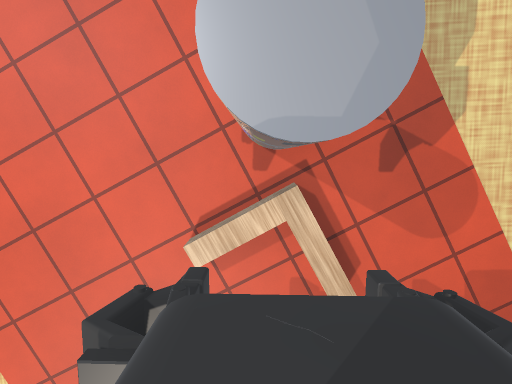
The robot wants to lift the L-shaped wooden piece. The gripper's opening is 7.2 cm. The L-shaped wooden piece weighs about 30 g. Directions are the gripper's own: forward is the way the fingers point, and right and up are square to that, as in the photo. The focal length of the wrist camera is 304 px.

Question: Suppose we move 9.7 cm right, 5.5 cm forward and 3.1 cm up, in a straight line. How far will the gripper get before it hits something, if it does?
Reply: All the way

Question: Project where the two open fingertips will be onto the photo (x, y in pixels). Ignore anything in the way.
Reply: (378, 203) and (494, 205)

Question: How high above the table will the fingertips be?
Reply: 2.0 cm

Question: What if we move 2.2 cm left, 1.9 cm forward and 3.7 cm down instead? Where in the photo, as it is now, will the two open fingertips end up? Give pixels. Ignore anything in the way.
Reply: (175, 336) and (309, 338)

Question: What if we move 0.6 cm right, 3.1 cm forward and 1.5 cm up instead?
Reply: (229, 238) and (359, 239)
